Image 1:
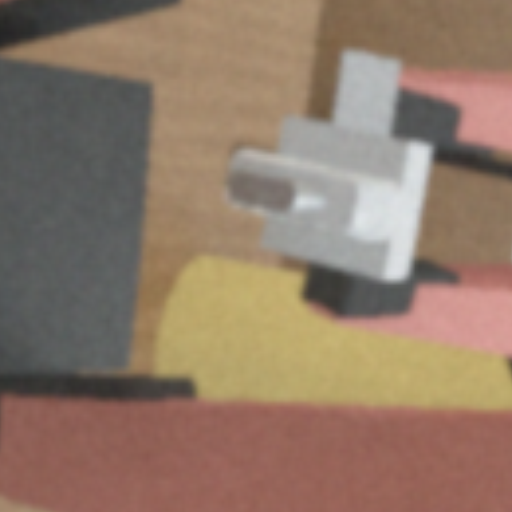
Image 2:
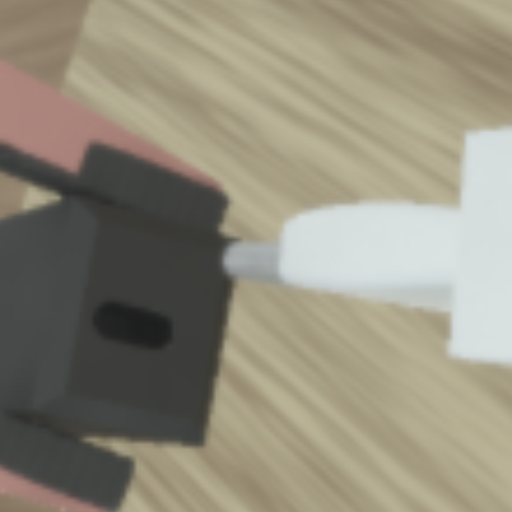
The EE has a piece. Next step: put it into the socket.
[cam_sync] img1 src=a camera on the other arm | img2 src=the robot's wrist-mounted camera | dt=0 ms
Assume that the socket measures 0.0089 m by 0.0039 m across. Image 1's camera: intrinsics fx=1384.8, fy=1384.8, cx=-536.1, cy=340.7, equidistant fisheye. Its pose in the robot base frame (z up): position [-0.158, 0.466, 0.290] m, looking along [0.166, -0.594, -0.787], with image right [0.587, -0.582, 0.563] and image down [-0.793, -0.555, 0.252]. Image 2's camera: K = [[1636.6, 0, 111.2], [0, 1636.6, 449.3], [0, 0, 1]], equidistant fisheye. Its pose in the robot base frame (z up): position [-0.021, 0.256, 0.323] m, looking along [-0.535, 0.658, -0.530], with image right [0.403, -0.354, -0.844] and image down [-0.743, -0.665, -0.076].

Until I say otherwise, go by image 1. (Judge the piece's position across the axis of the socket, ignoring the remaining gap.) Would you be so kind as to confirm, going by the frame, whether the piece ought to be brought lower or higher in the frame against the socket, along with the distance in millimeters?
Lower, 5 mm
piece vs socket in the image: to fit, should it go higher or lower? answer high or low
low
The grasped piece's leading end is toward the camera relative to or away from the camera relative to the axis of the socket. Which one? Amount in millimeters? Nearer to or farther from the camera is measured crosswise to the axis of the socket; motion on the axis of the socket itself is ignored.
0 mm
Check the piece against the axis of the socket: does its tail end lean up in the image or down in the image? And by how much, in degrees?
up, 1.3°
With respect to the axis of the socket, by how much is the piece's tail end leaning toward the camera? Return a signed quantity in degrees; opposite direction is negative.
-16.2
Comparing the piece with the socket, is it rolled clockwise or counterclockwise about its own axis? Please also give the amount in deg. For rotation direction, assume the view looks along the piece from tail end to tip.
counterclockwise, 6.5°
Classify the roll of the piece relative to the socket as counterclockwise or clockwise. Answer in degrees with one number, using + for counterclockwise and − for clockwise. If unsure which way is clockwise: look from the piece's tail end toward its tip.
6.5
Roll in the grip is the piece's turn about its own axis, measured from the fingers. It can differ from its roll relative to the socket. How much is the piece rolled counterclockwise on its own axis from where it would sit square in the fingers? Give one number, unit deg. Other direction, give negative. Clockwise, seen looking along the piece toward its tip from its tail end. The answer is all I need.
-4.9
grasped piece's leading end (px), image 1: (261, 190)
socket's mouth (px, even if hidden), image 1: (84, 226)
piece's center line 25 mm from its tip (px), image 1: (322, 195)
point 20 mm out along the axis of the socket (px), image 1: (215, 234)
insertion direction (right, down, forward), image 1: [-0.92, 0.01, -0.40]
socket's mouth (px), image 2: (134, 325)
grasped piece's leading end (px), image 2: (257, 264)
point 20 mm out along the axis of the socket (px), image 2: (213, 318)
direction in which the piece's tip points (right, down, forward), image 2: [-0.60, -0.07, 0.80]
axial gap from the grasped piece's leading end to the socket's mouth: 27 mm
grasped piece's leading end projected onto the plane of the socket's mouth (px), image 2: (142, 282)
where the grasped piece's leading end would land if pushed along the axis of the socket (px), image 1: (88, 171)
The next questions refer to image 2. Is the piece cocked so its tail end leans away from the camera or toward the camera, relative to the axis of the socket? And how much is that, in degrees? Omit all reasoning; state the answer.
away, 15.6°
